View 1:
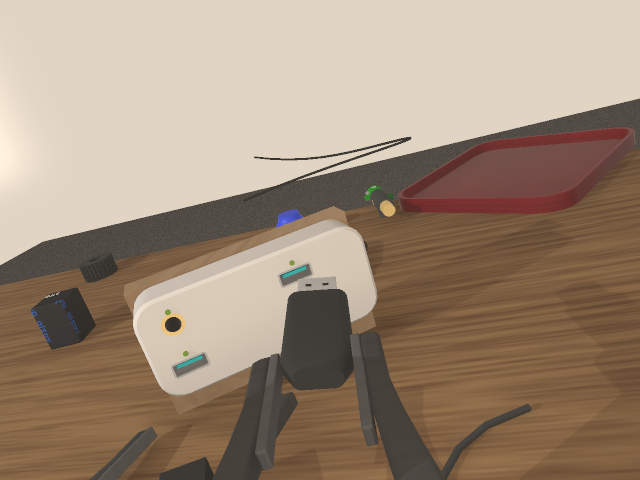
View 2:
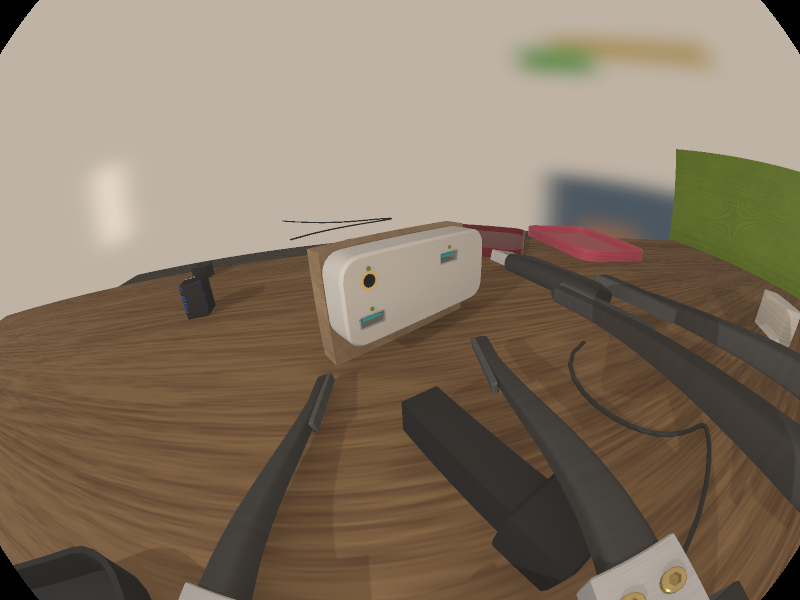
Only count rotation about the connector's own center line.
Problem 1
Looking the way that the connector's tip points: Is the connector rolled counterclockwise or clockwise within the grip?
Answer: Clockwise
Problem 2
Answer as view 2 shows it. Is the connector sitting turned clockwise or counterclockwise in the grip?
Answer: Clockwise
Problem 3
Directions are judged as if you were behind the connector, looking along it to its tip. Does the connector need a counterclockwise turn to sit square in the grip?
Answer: Yes
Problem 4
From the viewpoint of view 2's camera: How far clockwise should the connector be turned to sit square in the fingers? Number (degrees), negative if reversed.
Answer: -12
